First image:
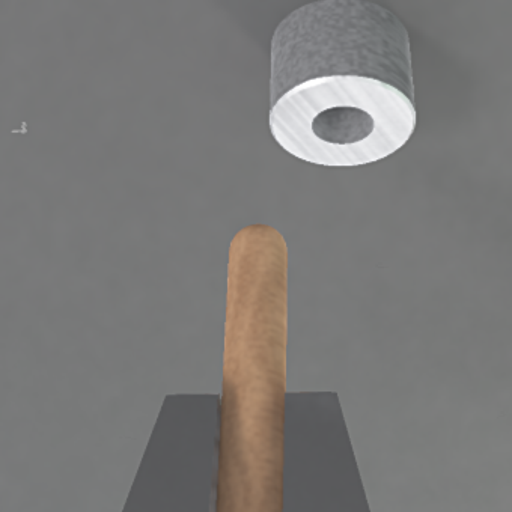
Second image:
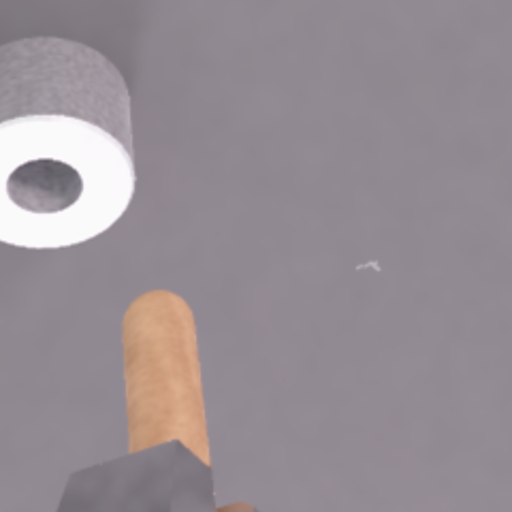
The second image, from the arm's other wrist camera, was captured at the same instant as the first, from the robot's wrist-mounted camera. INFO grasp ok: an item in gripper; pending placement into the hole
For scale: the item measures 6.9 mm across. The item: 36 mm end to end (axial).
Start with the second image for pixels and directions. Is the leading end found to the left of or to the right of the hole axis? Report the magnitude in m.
right, 0.010 m

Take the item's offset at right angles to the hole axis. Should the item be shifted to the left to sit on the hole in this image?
Yes

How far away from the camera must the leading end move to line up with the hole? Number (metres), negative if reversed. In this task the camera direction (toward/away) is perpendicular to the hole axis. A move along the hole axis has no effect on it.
-0.006

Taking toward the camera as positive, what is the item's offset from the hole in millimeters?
-6 mm

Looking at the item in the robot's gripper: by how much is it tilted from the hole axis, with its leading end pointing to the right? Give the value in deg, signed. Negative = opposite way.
0
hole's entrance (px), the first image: (342, 125)
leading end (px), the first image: (259, 228)
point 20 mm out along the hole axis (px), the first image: (347, 268)
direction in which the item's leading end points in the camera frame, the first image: [-0.03, -0.78, 0.62]
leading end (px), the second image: (156, 300)
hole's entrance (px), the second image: (44, 186)
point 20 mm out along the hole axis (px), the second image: (44, 340)
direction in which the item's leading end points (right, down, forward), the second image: [-0.15, -0.64, 0.76]
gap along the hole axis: 0.011 m
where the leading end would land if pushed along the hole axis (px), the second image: (149, 220)
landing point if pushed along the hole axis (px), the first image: (261, 153)
